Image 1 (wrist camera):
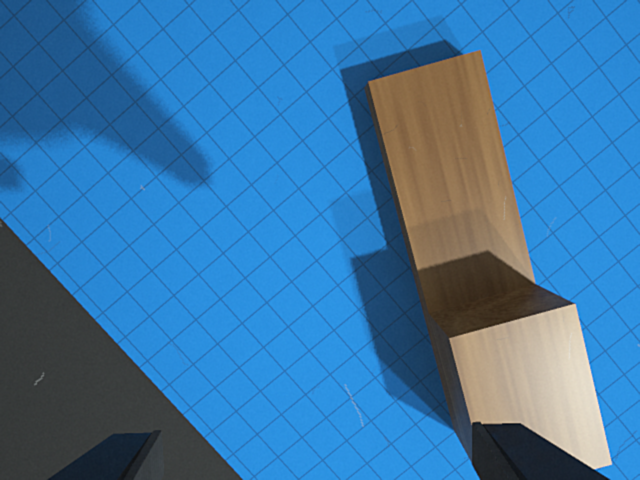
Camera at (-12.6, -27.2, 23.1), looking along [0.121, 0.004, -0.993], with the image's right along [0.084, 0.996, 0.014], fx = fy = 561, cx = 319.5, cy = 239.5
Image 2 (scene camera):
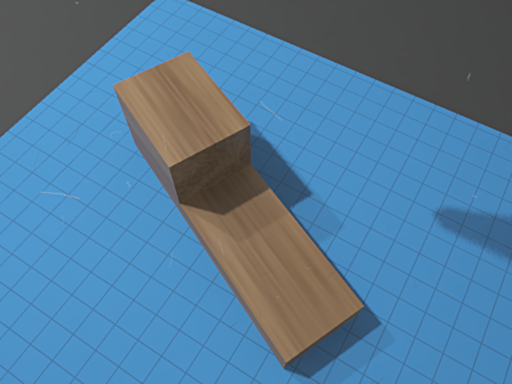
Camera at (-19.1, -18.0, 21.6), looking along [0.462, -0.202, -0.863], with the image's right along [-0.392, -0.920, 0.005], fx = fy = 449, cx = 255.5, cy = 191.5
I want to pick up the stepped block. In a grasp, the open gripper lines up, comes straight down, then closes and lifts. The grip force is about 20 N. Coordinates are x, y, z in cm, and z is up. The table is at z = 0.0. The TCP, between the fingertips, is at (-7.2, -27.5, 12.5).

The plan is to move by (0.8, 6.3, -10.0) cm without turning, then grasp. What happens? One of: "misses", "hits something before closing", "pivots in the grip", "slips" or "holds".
holds

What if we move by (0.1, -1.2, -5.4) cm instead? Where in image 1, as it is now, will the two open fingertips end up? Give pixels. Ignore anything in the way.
(170, 366) and (378, 361)

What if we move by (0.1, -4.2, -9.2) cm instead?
(114, 338) and (283, 333)
